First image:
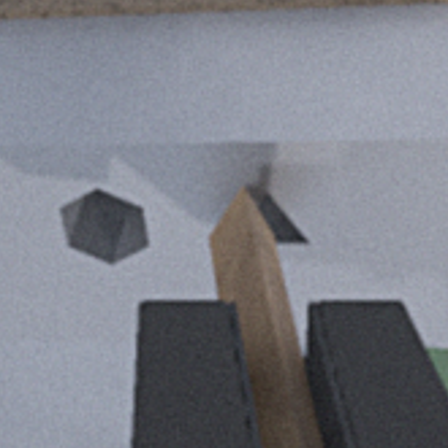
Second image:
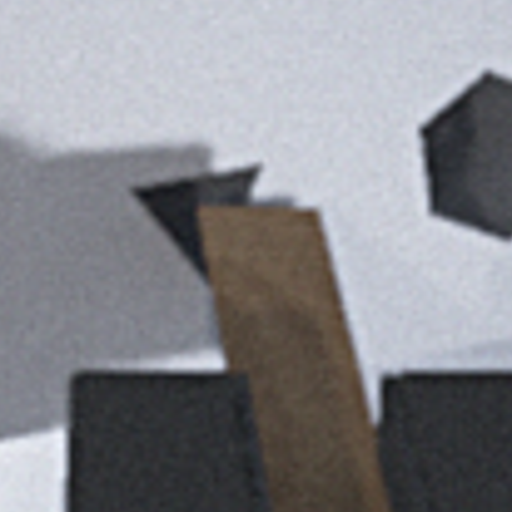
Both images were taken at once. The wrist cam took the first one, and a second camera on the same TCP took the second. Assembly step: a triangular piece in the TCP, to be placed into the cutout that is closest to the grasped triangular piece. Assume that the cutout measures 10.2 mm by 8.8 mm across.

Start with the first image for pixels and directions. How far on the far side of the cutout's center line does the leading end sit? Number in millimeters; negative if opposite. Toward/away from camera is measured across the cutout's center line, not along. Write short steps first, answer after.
The first image: leading end at [241, 219], cutout at [271, 227]
The second image: leading end at [258, 238], cutout at [202, 214]
Let g be the gap along the axis, d the offset away from the first image's camera, and s the offset to the right in the first image
s ≈ -3.9 mm
In the first image it looks -0.3 mm out along the axis: 0.62 g + 0.78 d + 0.01 s = -0.3
In the second image it looks 4.2 mm out along the axis: 0.33 g - 0.53 d - 0.79 s = 4.2
Solving: g = 1.3 mm, d = -1.3 mm
=> -1.3
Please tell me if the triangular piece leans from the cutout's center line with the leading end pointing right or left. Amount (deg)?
left, 10°
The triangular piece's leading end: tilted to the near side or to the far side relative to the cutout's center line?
far side
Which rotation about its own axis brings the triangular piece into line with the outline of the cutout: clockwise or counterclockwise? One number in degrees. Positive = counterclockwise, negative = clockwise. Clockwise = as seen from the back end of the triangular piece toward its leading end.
+8
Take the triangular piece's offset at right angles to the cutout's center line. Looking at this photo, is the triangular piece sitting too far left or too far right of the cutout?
It's sitting too far left.
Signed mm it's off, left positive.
3.9 mm
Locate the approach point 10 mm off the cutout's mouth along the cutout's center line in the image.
[263, 275]
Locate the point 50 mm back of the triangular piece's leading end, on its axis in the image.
[285, 434]
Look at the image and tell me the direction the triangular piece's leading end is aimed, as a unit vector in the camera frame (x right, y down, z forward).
[0.00, -0.35, 0.94]
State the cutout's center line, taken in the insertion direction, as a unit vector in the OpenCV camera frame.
[0.19, -0.55, 0.81]
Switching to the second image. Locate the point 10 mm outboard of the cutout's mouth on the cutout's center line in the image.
[240, 243]
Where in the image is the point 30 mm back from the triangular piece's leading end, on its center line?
[300, 449]
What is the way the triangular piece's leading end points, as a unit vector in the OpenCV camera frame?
[0.00, -0.35, 0.94]
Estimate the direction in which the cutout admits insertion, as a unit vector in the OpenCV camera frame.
[-0.19, -0.13, 0.97]
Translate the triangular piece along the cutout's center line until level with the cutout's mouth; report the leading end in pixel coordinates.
[253, 234]
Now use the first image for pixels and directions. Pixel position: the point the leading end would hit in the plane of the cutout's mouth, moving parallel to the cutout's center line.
[242, 213]
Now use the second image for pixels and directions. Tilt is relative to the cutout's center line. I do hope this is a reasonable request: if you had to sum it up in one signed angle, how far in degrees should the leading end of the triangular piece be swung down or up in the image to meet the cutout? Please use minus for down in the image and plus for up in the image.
-13°
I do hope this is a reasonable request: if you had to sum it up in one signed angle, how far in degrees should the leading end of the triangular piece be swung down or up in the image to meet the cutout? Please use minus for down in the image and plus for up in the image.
-13°
